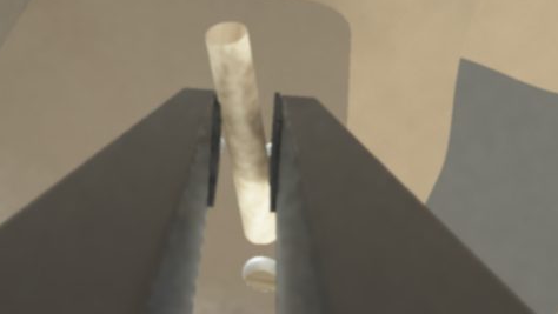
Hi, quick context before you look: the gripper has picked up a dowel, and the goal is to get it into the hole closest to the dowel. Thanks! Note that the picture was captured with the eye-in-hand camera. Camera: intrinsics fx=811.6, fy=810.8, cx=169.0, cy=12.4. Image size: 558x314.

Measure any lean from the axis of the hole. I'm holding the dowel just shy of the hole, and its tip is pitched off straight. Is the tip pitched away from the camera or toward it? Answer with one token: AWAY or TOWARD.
TOWARD

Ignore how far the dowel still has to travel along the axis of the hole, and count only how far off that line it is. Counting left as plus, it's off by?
1 mm

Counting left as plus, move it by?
-1 mm

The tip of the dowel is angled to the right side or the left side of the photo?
It is angled to the right side.

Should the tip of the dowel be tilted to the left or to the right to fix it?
The tip should be tilted to the left.

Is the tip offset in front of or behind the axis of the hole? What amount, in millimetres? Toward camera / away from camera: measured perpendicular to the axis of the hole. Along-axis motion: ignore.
0 mm

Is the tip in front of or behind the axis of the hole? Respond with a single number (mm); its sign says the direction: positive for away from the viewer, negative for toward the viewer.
0

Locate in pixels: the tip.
(262, 230)

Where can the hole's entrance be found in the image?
(263, 274)

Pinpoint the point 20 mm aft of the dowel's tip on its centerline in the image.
(247, 145)

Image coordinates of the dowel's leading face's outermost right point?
(280, 229)

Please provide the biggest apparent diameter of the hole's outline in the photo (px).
38

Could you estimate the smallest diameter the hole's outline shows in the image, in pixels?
31

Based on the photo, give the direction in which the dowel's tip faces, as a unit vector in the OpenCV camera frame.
[0.19, 0.85, 0.50]

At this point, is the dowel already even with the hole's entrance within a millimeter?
No

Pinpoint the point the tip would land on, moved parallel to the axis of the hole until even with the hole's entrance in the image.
(258, 274)

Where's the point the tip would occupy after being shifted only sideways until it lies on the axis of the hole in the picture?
(267, 229)

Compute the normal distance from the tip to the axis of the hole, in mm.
1
